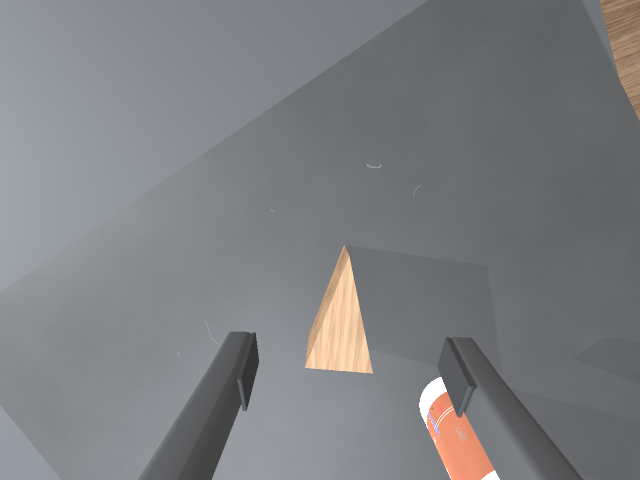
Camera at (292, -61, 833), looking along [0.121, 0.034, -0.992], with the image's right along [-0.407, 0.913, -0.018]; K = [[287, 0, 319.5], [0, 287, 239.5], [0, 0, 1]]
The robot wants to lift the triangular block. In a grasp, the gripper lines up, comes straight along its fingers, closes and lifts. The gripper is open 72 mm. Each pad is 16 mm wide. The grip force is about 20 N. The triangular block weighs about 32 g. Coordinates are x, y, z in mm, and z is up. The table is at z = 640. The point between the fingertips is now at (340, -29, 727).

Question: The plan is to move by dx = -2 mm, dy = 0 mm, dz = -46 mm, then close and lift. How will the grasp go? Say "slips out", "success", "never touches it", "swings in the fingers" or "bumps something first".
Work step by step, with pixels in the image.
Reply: Open fingertips: (278, 303) and (409, 306)
Their height above the table: 40 mm
Way in: clear.
The fingers overlap it by 4 mm from their tips.
Width at the pads: 20 mm
Once gripped, the pads press on it about 15° from head-on.
Weight: about 32 g
Center of mass: (340, 318)
The pads can hold that.
Answer: success

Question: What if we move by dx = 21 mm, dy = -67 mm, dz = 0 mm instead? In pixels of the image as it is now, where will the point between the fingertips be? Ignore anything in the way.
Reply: (172, 329)

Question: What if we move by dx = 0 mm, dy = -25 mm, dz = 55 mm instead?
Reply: (260, 439)

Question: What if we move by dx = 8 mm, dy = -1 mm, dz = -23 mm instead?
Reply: (335, 339)
